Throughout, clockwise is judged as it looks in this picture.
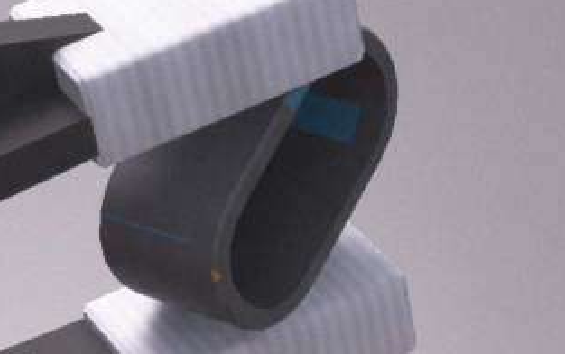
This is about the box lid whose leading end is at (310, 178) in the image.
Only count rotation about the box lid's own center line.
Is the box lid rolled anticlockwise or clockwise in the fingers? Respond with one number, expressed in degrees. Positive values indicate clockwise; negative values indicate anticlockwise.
-26.5
